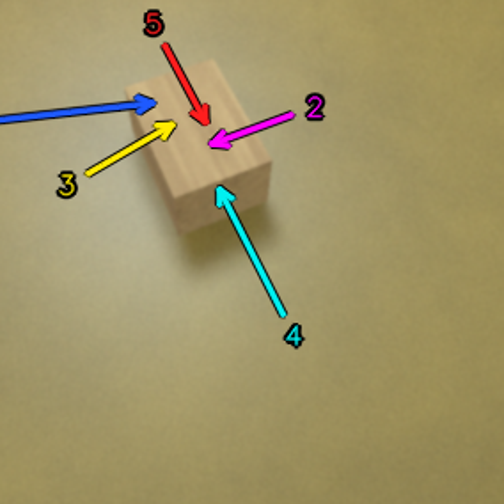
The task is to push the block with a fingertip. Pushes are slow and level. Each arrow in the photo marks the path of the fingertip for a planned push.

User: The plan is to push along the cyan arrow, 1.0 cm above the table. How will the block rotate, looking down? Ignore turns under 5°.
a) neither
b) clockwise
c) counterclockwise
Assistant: a

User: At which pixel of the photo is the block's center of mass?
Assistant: (196, 144)

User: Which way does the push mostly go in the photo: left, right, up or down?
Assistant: up

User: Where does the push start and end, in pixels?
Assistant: From (283, 314) to (219, 189)
